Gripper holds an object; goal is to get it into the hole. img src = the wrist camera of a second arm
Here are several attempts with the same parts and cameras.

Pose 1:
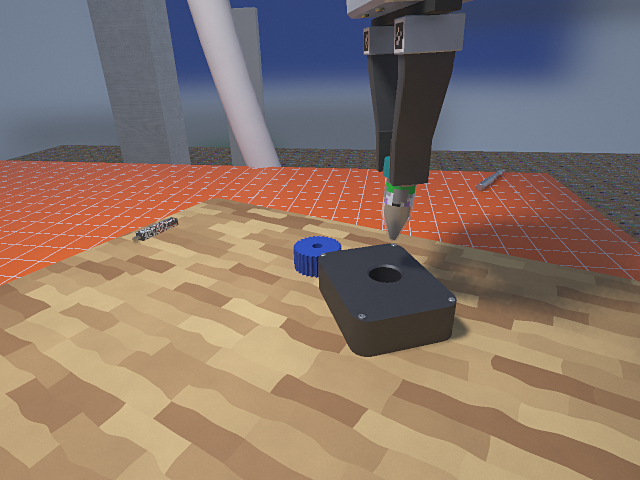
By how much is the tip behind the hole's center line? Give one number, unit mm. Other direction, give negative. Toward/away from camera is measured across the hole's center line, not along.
8.9
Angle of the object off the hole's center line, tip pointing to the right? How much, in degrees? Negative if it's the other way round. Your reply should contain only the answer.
-4.2
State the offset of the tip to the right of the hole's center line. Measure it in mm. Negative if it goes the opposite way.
3.9
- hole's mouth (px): x=385, y=273

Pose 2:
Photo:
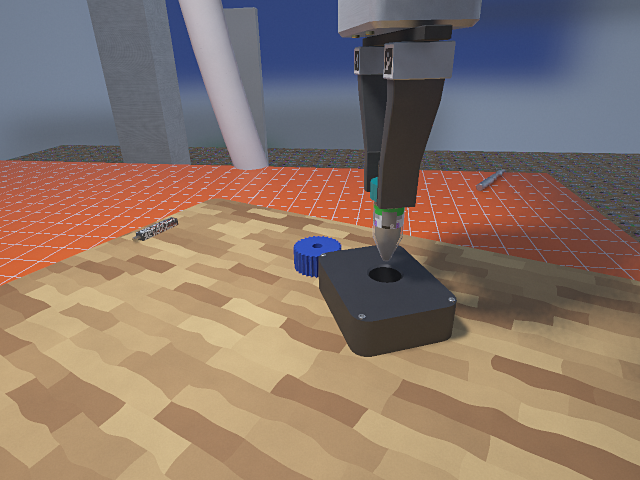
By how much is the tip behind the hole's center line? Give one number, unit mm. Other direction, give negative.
0.0
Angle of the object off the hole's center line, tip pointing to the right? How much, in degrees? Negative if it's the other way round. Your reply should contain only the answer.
0.0
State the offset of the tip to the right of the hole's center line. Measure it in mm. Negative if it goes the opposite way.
0.0
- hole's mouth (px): x=385, y=273

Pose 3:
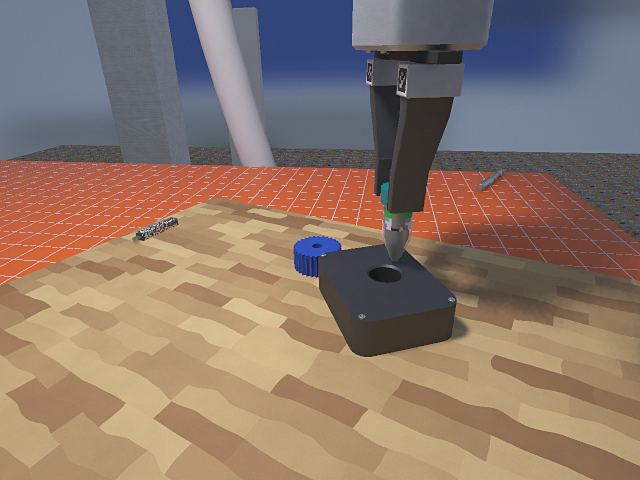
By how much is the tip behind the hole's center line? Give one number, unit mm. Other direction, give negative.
17.0
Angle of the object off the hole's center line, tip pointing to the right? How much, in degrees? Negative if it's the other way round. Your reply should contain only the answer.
0.0
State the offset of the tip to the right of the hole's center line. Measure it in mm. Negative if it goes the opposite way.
6.4
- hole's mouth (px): x=385, y=273

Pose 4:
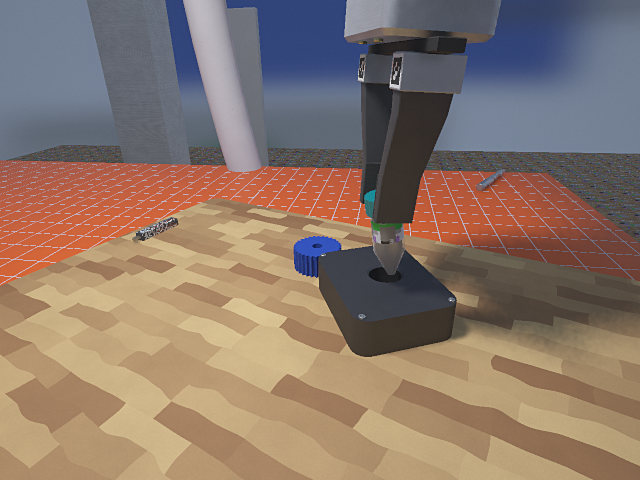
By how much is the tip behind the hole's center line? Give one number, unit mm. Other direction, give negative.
-11.4
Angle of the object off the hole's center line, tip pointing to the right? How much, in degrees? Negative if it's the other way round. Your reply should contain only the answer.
7.2
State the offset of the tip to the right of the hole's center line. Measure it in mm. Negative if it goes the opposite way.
4.2
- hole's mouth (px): x=385, y=273

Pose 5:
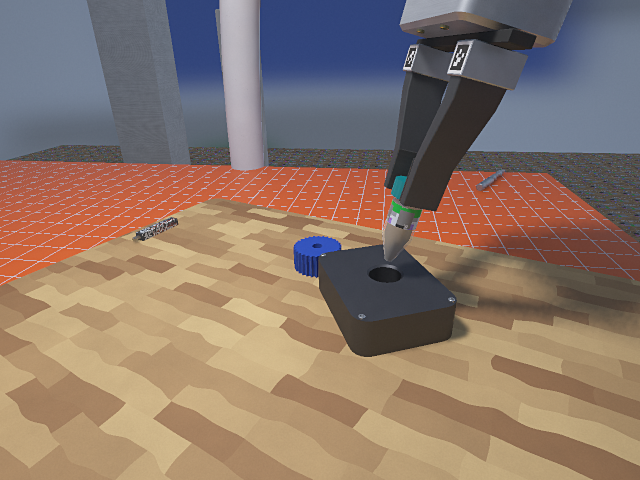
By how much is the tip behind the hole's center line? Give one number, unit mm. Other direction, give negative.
-2.7
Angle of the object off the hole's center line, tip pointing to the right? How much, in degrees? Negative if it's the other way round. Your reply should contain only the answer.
-14.3
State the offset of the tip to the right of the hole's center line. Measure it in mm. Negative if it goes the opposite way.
1.6
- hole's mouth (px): x=385, y=273
